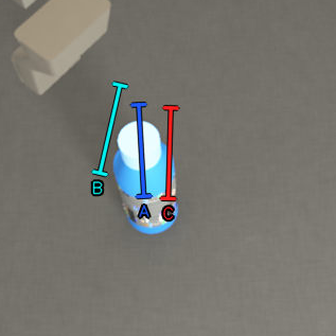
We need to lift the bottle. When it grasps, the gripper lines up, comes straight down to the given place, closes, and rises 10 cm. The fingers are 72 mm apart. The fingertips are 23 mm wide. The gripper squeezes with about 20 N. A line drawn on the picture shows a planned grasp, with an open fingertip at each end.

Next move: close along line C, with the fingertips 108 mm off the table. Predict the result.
It slips out as the fingers close.
